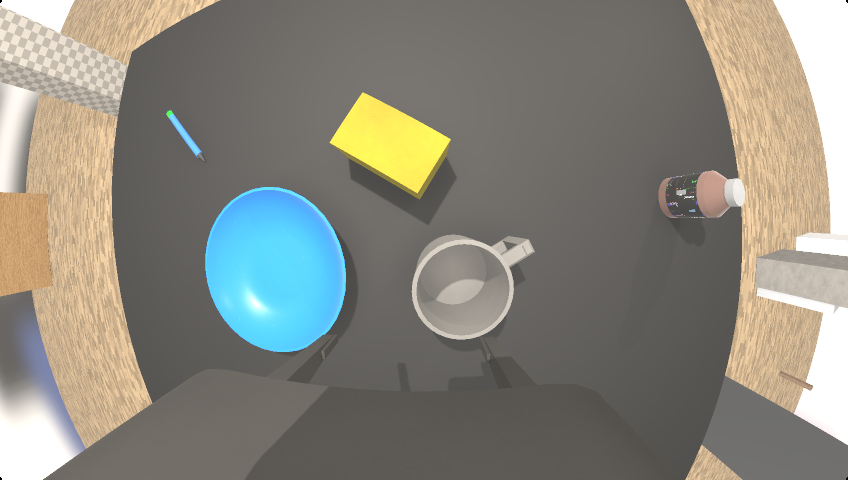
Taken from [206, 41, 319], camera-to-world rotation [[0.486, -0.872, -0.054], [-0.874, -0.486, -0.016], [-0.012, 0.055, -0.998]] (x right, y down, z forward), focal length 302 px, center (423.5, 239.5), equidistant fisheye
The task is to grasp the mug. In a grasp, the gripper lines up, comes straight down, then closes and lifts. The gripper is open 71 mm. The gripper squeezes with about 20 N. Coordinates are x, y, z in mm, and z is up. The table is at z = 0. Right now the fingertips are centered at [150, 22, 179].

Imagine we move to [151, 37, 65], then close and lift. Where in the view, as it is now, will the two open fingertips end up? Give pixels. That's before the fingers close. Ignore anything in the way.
[360, 281] and [442, 282]

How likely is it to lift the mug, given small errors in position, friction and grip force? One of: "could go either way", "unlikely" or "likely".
likely

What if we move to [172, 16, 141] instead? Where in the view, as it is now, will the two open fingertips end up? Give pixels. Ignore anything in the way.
[379, 291] and [495, 291]

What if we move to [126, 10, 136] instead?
[356, 351] and [464, 353]
